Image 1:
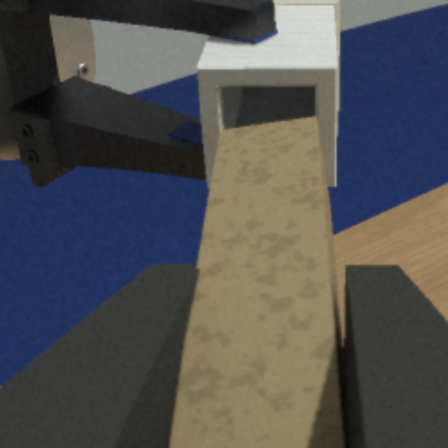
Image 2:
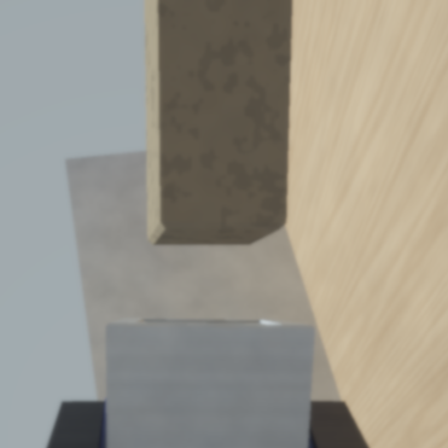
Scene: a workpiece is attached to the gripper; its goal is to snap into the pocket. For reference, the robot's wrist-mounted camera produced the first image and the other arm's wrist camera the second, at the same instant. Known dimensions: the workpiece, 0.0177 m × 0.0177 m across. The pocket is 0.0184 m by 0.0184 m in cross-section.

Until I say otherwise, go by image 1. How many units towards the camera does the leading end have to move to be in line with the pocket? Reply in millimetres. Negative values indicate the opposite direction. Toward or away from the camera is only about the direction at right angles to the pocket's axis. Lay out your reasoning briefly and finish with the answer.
Image 1: leading end at (276, 163), pocket at (268, 129)
Image 2: leading end at (211, 237), pocket at (204, 321)
Let g be the gap along the axis, d the offset away from image 1's camera, and s the offset to the right in image 1
s ≈ 2.2 mm
In image 1 it looks 6.1 mm out along the axis: 0.46 g + 0.89 d - 0.01 s = 6.1
In image 2 it looks 12.4 mm out along the axis: 1.0 g + 0.03 s = 12.4
Solving: g = 12.3 mm, d = 0.5 mm
So: 0.5
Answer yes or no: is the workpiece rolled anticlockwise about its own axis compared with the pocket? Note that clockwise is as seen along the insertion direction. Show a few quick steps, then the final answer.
Across its leading end, its midline runs from (234, 169) to (318, 157)
Matched to the pocket, that would run from (233, 164) to (319, 162)
So it's rolled about 8° anticlockwise
So: Yes
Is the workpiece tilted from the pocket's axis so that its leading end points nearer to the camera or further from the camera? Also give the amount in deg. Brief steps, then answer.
If it were straight, the workpiece would be seen about 30° from end-on
It's seen about 28° from end-on
Its back end leans 30 - 28 = 2° nearer to the camera, so its leading end points further from the camera
So: 2 degrees further
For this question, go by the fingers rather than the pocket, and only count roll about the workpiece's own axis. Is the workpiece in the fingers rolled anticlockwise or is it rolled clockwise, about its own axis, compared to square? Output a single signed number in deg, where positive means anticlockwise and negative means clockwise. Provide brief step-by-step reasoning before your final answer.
Across its leading end, its midline runs from (234, 169) to (318, 157)
Square in the fingers, that would run from (233, 164) to (319, 162)
So it's rolled about 8° anticlockwise
So: 8
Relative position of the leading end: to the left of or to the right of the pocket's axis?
Right
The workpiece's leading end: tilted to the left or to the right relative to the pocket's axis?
Left
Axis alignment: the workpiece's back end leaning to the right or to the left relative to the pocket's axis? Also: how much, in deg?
2 degrees right
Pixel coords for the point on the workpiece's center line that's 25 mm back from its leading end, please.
(274, 239)
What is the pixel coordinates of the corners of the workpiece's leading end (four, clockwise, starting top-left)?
(225, 131), (312, 118), (324, 194), (242, 206)
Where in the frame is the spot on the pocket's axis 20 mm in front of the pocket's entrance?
(262, 181)
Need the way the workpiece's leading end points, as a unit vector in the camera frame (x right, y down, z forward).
[-0.04, -0.55, 0.84]
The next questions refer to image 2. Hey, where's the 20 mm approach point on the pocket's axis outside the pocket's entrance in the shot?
(208, 180)
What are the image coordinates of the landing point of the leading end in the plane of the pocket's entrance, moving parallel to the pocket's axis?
(209, 320)
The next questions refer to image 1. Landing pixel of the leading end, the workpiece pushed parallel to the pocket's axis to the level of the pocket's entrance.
(279, 133)
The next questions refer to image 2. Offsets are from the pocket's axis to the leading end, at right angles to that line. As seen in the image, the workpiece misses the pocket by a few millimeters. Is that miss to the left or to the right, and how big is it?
To the right, 0.7 mm
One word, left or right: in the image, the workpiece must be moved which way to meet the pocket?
left
